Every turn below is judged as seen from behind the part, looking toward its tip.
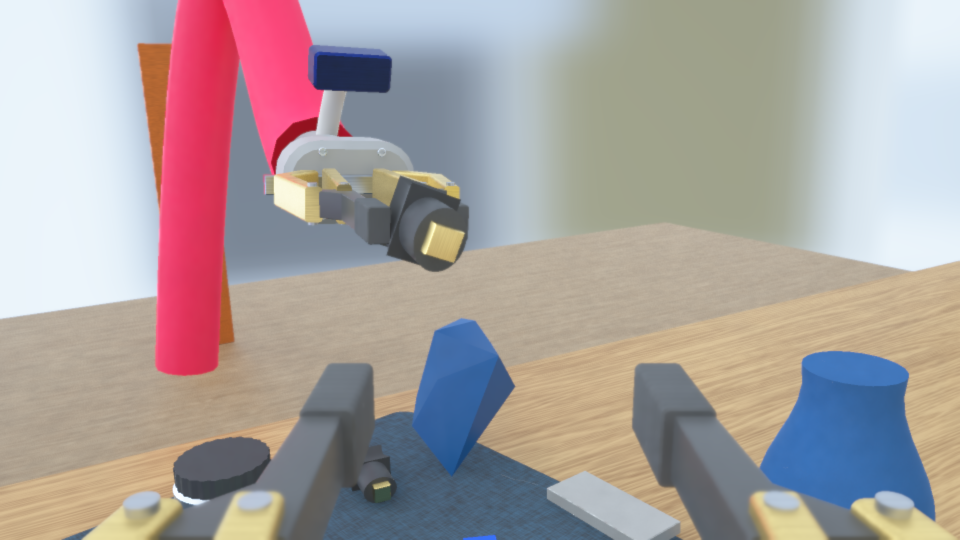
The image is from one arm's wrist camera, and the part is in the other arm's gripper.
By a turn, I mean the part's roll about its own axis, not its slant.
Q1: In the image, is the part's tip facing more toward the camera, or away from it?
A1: toward

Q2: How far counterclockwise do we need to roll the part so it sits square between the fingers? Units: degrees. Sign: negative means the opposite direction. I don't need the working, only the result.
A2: -18

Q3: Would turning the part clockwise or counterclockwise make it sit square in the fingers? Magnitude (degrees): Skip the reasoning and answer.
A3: clockwise, 18°
